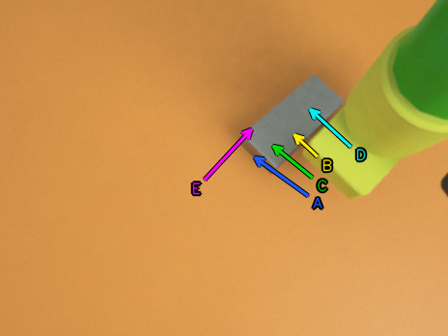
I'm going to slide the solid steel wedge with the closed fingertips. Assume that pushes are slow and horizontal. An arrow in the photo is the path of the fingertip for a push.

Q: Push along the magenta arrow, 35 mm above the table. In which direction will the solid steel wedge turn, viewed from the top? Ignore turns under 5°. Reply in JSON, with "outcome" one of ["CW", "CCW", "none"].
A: {"outcome": "CW"}
